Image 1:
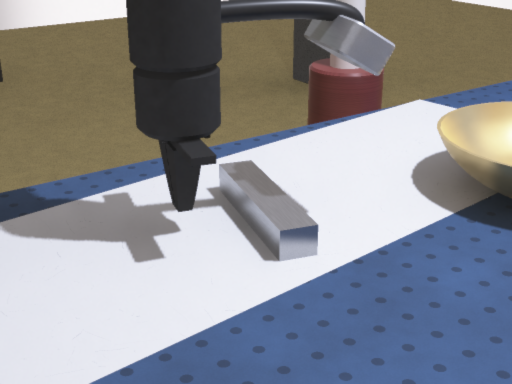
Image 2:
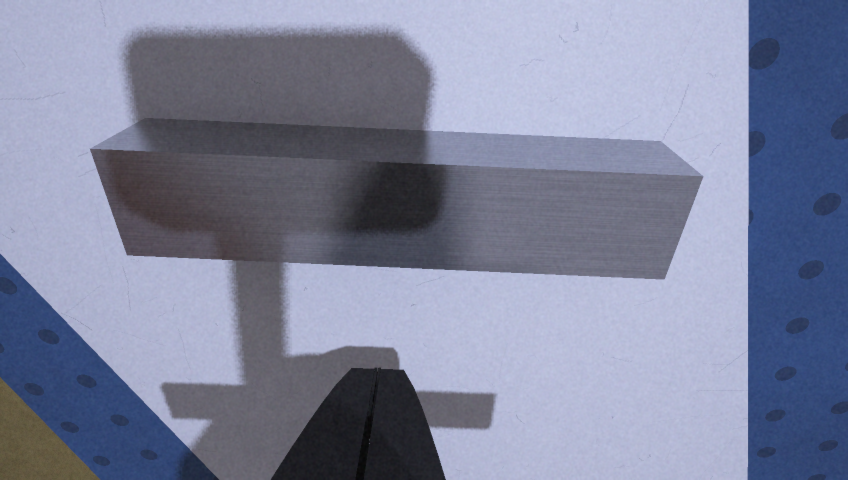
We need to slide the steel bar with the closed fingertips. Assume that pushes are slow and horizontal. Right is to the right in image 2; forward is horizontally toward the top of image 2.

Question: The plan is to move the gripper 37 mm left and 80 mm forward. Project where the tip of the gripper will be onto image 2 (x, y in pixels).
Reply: (187, 112)

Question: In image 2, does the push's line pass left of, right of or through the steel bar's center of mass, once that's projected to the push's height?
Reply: Left of it

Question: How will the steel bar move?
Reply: It slides, and turns clockwise by about 30° (seen from above).

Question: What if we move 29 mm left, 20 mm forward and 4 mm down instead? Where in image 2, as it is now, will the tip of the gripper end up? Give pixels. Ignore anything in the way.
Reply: (276, 314)

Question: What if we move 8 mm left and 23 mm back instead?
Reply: (356, 427)

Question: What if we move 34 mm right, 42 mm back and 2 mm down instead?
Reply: (483, 459)

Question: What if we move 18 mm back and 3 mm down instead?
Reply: (382, 409)
